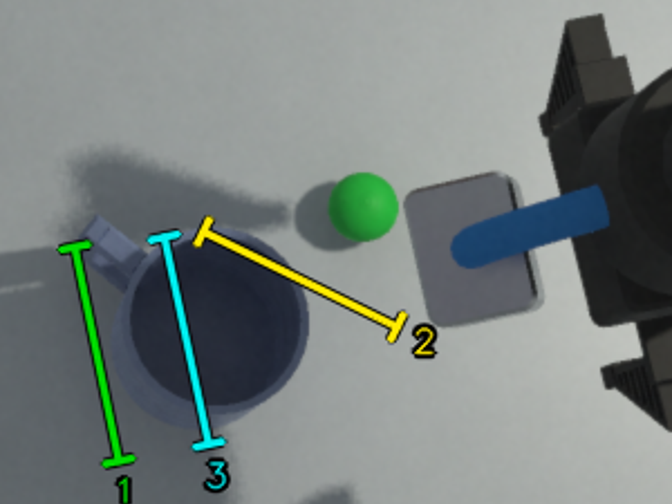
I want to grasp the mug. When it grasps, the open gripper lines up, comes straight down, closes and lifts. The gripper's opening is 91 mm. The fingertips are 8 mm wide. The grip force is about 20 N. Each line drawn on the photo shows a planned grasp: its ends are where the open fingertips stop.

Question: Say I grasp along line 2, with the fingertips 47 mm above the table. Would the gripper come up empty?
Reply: Yes.
